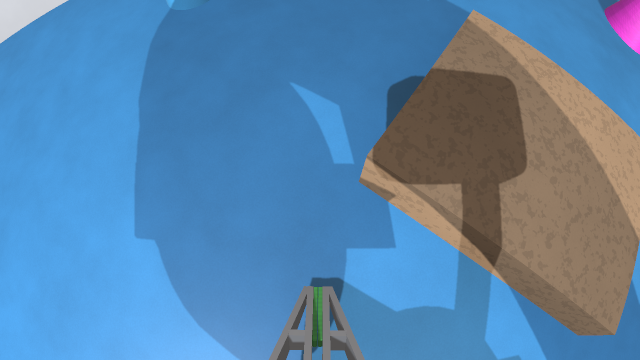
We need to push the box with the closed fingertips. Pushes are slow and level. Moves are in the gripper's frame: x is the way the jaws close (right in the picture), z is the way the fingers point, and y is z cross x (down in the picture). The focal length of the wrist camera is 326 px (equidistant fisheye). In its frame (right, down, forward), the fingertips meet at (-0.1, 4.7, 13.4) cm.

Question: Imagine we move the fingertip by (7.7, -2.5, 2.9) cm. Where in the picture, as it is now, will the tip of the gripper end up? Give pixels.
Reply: (475, 205)

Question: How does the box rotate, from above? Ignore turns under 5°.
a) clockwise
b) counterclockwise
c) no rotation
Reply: c

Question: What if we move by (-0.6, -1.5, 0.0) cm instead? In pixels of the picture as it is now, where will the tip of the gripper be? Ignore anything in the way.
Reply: (304, 265)
